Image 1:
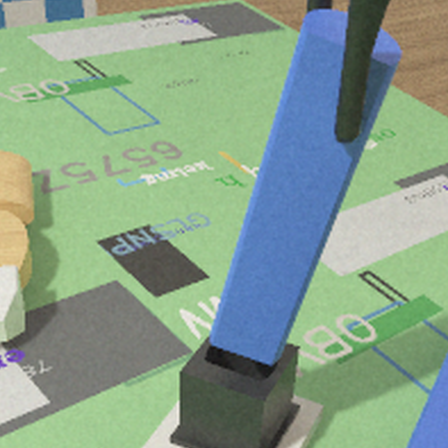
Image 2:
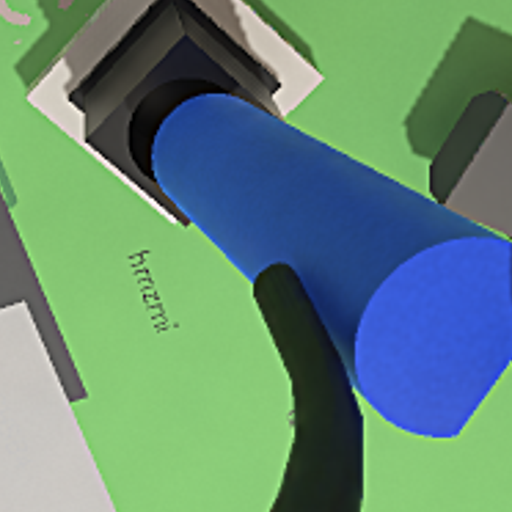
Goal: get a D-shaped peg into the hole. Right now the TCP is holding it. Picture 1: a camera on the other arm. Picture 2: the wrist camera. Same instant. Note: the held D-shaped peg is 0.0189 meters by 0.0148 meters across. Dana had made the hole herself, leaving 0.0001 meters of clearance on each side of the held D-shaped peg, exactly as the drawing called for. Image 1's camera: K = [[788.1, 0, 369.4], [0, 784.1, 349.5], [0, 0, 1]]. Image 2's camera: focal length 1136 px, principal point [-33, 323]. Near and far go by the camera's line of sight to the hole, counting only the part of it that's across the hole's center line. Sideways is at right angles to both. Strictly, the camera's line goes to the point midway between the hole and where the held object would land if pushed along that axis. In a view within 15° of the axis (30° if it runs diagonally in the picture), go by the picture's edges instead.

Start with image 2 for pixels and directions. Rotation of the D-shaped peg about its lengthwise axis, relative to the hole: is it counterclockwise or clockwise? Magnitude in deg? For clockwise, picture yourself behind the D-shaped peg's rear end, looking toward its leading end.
Counterclockwise, 11.5°
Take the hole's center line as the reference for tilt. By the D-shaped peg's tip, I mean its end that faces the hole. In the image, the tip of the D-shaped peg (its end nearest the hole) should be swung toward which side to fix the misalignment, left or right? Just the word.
right
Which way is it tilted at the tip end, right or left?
left
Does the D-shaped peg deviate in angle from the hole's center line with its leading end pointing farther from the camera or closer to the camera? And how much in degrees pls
Farther, 4.9°
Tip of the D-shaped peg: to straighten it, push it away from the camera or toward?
Toward
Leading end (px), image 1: [246, 340]
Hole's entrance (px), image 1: [241, 358]
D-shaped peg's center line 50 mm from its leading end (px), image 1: [301, 185]
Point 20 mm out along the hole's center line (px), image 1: [246, 299]
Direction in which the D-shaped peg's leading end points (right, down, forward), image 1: [-0.34, 0.65, 0.68]
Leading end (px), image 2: [211, 153]
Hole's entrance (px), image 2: [185, 134]
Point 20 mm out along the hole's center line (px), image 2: [197, 177]
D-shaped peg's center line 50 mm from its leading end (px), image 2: [322, 237]
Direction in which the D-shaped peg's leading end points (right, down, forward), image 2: [-0.06, -0.34, 0.94]
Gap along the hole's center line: 0.9 cm
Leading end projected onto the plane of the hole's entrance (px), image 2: [205, 135]
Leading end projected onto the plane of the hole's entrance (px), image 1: [244, 366]
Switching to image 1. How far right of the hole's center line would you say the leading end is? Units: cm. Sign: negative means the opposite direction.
0.1
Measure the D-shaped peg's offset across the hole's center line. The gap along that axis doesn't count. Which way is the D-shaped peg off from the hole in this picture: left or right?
right
